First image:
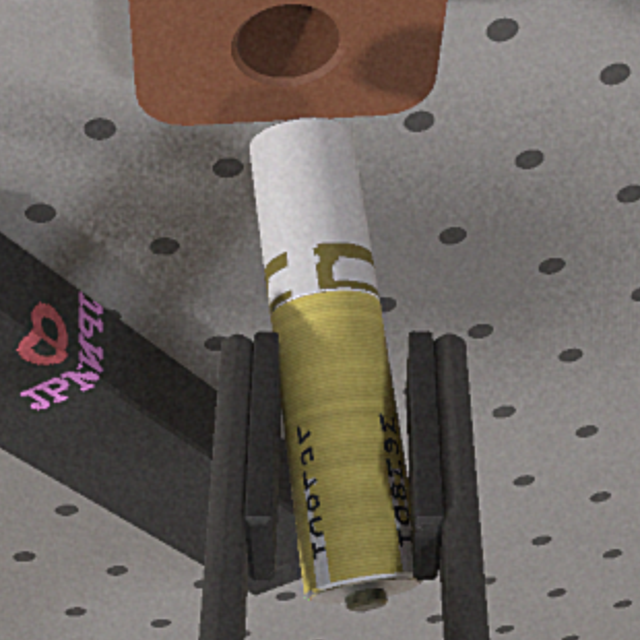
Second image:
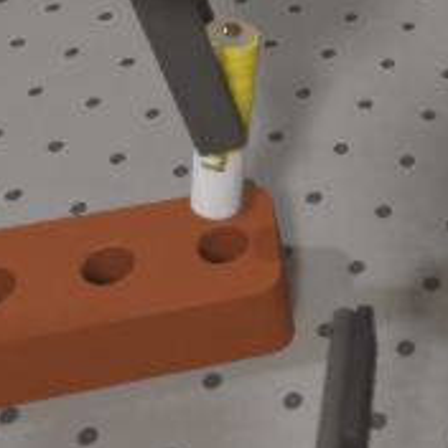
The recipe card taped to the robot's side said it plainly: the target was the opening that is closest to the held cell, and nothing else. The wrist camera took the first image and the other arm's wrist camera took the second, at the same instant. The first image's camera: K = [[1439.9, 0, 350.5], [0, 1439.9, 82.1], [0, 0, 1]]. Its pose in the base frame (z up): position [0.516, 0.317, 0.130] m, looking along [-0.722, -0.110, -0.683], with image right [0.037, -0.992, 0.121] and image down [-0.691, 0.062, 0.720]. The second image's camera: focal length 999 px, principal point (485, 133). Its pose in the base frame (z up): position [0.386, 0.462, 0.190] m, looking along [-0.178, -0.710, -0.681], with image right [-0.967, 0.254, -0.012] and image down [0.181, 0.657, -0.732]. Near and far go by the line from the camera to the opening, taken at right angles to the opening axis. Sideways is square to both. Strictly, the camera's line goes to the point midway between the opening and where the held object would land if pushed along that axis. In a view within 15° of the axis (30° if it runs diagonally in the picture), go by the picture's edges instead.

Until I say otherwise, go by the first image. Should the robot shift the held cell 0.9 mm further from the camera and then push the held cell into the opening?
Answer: Not yet. That move goes the wrong way. Tilt the held cell's tail end 15° nearer to the camera, pivoting on its tip. Move the held cell 0.9 mm nearer to the camera. Then slide it straight in.
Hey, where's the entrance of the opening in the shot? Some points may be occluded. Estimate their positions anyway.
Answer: (288, 46)
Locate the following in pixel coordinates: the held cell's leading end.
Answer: (300, 139)
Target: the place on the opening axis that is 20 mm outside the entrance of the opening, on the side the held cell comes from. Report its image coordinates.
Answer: (307, 191)
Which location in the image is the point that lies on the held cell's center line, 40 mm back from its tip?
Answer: (358, 544)
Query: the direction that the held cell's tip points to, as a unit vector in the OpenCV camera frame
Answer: [-0.14, -0.87, 0.47]
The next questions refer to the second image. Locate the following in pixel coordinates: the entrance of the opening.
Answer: (223, 242)
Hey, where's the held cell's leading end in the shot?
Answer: (216, 203)
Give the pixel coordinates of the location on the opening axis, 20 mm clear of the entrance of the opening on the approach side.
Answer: (204, 180)
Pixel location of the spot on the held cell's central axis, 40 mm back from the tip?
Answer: (230, 50)
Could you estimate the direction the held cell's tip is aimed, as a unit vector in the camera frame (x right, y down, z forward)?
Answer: [-0.23, 0.78, 0.59]
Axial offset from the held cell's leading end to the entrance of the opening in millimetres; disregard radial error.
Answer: 12.5 mm
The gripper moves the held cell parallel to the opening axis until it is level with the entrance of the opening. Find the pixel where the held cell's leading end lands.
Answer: (227, 241)
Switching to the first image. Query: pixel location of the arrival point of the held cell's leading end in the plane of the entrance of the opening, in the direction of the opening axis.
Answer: (289, 51)
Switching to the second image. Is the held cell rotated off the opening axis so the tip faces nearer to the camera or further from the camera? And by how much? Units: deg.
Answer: 0°
